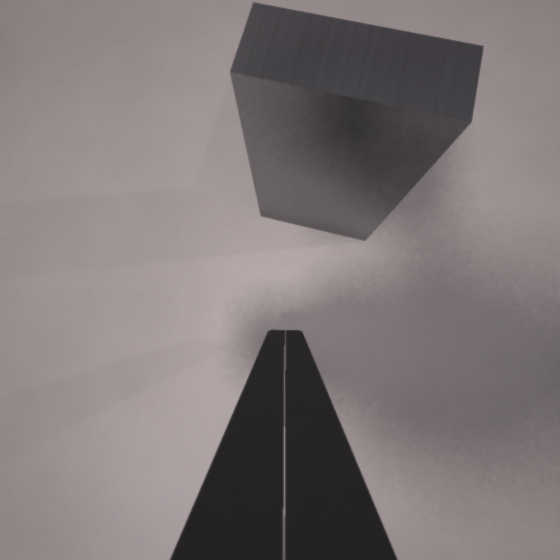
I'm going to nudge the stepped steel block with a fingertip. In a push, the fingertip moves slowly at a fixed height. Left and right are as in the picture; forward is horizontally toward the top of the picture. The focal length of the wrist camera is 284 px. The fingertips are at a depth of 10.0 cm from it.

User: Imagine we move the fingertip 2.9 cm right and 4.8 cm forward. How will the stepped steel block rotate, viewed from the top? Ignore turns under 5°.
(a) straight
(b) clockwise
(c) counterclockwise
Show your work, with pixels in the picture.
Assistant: The push goes from [285, 334] to [359, 204].
In the picture, it goes mostly up.
The center of mass is at [333, 145]. Projected to the push's height, it's at [329, 162].
The push's line passes right of the center of mass.
Pushing up, right of the center of mass, turns it counterclockwise.
Answer: c

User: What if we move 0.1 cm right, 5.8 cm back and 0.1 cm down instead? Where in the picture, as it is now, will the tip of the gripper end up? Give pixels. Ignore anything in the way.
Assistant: [288, 518]

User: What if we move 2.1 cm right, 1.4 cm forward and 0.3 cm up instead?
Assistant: [344, 292]
